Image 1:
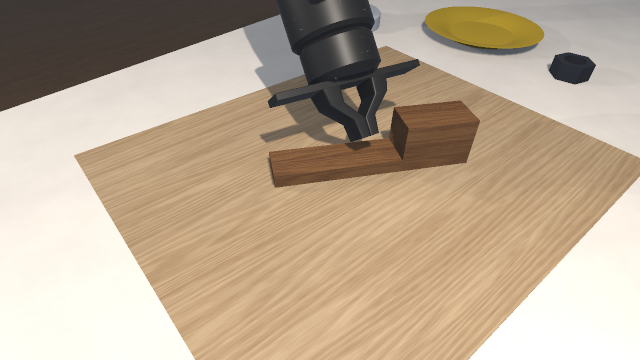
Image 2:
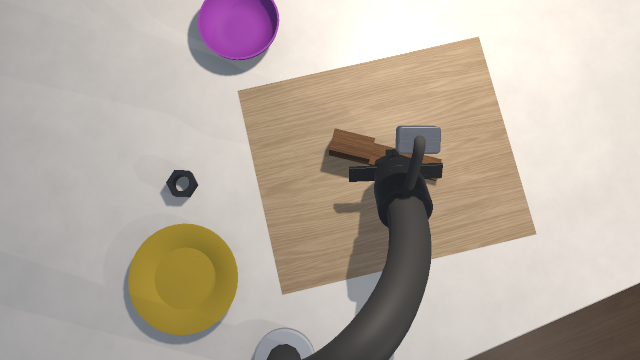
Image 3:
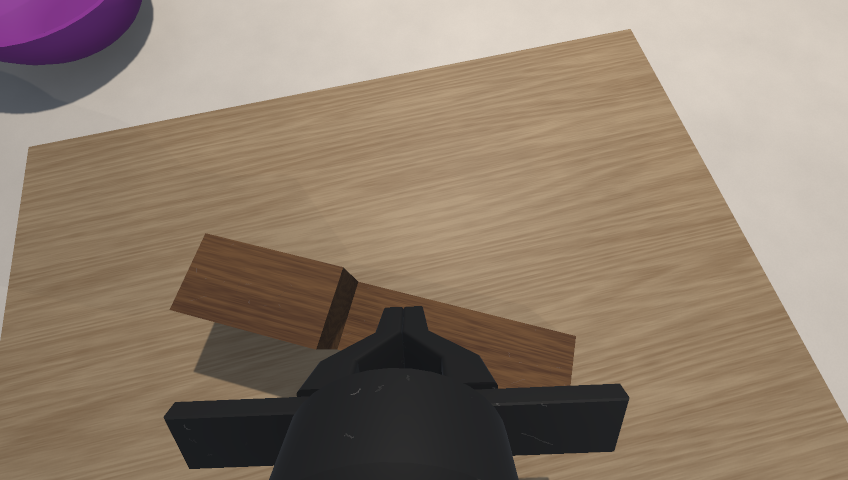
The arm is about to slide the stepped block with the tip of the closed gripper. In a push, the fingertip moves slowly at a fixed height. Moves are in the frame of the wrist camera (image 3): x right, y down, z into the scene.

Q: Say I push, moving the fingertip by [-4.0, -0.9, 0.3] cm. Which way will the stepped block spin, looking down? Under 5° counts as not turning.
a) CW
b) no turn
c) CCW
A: b

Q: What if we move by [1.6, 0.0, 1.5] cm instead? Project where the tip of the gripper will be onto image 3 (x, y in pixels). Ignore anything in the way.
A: [440, 319]

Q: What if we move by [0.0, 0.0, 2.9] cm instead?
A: [408, 313]
